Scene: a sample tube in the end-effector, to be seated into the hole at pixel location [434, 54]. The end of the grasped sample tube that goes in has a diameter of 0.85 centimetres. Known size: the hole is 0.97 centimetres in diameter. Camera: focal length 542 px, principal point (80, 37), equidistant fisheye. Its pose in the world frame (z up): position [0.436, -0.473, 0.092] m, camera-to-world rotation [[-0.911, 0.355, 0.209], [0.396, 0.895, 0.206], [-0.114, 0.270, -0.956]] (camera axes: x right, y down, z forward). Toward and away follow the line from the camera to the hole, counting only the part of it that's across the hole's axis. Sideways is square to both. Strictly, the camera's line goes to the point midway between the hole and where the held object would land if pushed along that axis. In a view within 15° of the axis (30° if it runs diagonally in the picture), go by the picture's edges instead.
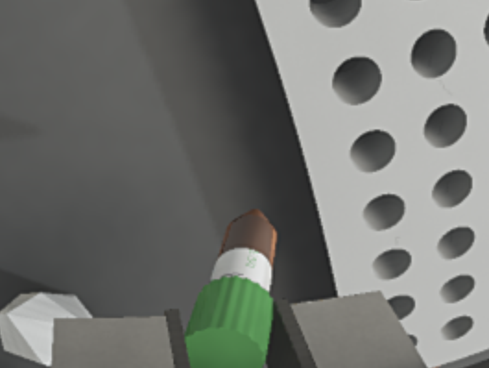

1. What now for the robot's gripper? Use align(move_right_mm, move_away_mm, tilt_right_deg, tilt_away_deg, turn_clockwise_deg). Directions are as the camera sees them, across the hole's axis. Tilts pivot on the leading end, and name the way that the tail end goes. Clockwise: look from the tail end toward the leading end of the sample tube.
align(41.1, -7.4, 4, 9, 0)
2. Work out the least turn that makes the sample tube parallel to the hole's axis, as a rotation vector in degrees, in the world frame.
[-8, -5, 1]
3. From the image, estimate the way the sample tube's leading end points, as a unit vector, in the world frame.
[-0.23, 0.15, -0.96]
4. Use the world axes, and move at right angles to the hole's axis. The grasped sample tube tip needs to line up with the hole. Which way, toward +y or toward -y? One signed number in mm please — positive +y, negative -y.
-12.5
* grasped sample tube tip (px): (255, 213)
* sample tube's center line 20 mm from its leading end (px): (240, 281)
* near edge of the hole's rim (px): (426, 31)
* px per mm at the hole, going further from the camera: 4.9
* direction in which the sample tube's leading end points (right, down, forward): [0.38, -0.21, 0.90]
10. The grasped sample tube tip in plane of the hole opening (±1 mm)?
no
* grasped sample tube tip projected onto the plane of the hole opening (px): (253, 172)
